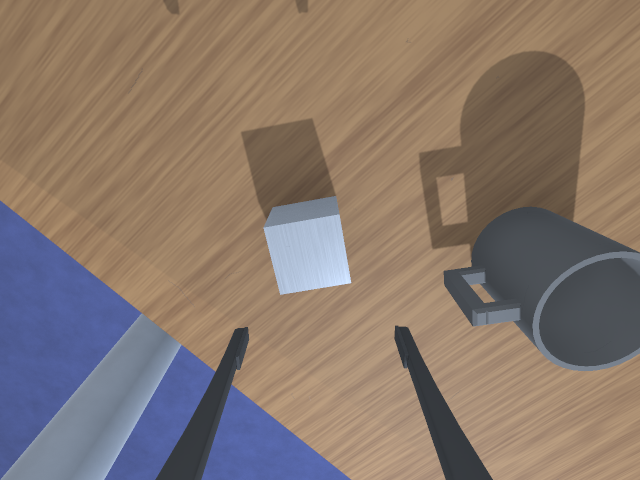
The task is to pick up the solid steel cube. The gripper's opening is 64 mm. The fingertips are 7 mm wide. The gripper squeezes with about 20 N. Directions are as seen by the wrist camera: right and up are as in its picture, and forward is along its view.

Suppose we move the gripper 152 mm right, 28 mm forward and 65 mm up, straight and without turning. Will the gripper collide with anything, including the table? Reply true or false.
false
